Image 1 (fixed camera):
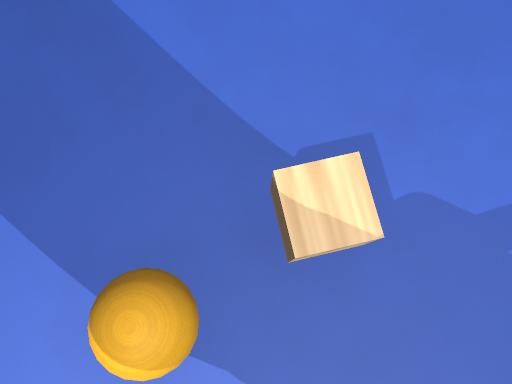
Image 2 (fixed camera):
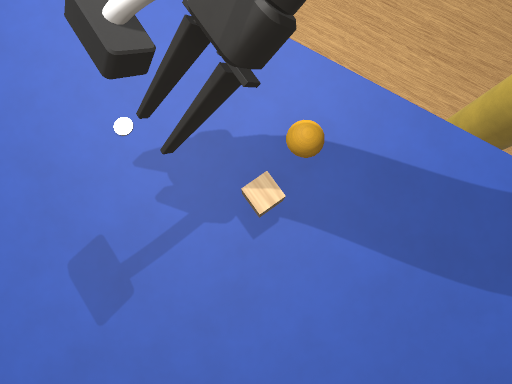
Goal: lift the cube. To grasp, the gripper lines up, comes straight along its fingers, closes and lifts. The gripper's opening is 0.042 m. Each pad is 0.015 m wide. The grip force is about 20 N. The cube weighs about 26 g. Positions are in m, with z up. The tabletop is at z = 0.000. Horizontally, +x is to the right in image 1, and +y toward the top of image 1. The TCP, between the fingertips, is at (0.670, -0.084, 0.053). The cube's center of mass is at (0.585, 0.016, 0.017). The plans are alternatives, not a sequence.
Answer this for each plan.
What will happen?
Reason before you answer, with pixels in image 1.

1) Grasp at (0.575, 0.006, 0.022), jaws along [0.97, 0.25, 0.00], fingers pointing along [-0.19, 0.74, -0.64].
Open fingertips: (250, 245) and (348, 219)
Their height above the table: 0.022 m
Way in: a finger hits the cube at (377, 238).
Answer: A finger hits the cube on the way in.

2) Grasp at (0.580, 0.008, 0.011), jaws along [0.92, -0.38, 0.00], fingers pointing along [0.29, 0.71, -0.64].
Open fingertips: (263, 212) and (353, 249)
Their height above the table: 0.011 m
Way in: a finger hits the cube at (358, 244).
Answer: A finger hits the cube on the way in.

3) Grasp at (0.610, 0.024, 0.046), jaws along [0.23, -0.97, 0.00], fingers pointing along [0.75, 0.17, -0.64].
Open fingertips: (385, 122) and (420, 231)
Their height above the table: 0.046 m
Way in: clear.
Between the pads: nothing. They close 0.007 m to the side of it.
Answer: The fingers miss it, and close on air.

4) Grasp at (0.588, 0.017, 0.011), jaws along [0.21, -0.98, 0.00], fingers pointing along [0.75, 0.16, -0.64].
Open fingertips: (316, 166) and (339, 258)
Their height above the table: 0.011 m
Way in: clear.
The fingers overlap it by 0.032 m from their tips.
Width at the pads: 0.034 m
Once gripped, the pads press on it head-on.
Weight: about 26 g
Center of mass: (320, 210)
The pads can hold that.
Answer: It's held firmly, and lifts cleanly.

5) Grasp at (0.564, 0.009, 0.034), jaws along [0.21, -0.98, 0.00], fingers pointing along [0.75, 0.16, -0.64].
Open fingertips: (263, 169) and (286, 275)
Their height above the table: 0.034 m
Way in: clear.
Between the pads: nothing. They close 0.002 m short of it.
Answer: The fingers miss it, and close on air.

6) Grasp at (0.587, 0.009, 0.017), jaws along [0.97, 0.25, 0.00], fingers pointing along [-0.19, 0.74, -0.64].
Open fingertips: (278, 240) and (374, 215)
Their height above the table: 0.017 m
Way in: clear.
The fingers overlap it by 0.019 m from their tips.
Width at the pads: 0.034 m
Once gripped, the pads press on it head-on.
Weight: about 26 g
Center of mass: (320, 210)
The pads can hold that.
Answer: It's held firmly, and lifts cleanly.

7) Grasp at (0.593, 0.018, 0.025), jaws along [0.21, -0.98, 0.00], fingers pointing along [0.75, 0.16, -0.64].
Open fingertips: (332, 155) and (358, 254)
Their height above the table: 0.025 m
Way in: clear.
The fingers overlap it by 0.024 m from their tips.
Width at the pads: 0.035 m
Once gripped, the pads press on it head-on.
Weight: about 26 g
Center of mass: (320, 210)
The pads can hold that.
Answer: It's held firmly, and lifts cleanly.

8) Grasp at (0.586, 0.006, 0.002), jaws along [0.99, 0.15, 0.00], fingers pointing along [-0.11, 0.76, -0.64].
Open fingertips: (274, 243) and (365, 230)
Their height above the table: 0.002 m
Way in: a finger hits the table at (370, 248).
Answer: A finger hits the table on the way in.
